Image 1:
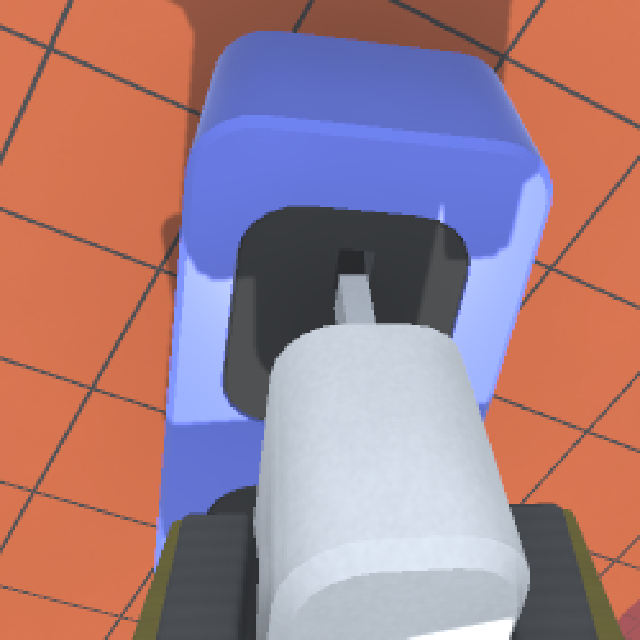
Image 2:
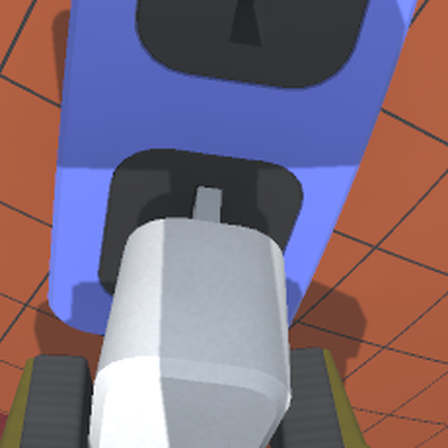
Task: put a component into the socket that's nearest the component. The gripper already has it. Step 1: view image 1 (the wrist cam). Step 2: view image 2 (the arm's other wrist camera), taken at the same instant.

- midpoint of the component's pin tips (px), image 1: (341, 345)
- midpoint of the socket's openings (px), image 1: (342, 327)
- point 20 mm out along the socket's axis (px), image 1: (348, 447)
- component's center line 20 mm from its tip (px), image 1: (356, 470)
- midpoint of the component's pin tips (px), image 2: (197, 242)
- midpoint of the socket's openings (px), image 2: (195, 244)
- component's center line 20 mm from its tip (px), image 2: (189, 326)
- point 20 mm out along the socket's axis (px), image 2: (194, 326)
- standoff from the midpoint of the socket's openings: 1.6 mm
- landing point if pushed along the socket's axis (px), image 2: (197, 236)
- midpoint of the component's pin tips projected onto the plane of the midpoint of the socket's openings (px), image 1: (340, 337)
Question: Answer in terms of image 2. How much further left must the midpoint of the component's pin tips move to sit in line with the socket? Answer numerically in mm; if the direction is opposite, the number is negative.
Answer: 0.4
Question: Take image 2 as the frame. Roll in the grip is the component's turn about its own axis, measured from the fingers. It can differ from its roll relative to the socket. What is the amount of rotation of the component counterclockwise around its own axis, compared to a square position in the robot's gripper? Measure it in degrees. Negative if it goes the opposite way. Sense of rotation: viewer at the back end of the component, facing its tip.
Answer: -9
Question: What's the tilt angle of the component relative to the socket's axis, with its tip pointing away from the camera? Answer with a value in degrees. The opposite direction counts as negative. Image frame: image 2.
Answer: 1
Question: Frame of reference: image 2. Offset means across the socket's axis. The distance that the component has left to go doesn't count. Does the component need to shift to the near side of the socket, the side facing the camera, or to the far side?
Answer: far
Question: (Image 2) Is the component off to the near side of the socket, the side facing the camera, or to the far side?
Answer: near
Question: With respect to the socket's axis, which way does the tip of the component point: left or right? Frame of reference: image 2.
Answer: right
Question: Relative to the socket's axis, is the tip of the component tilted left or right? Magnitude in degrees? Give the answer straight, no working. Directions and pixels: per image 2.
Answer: 4 degrees right
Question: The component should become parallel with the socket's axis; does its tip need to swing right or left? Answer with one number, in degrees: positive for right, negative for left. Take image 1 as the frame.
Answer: 3
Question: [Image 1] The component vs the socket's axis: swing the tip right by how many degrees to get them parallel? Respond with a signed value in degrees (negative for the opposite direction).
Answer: 3
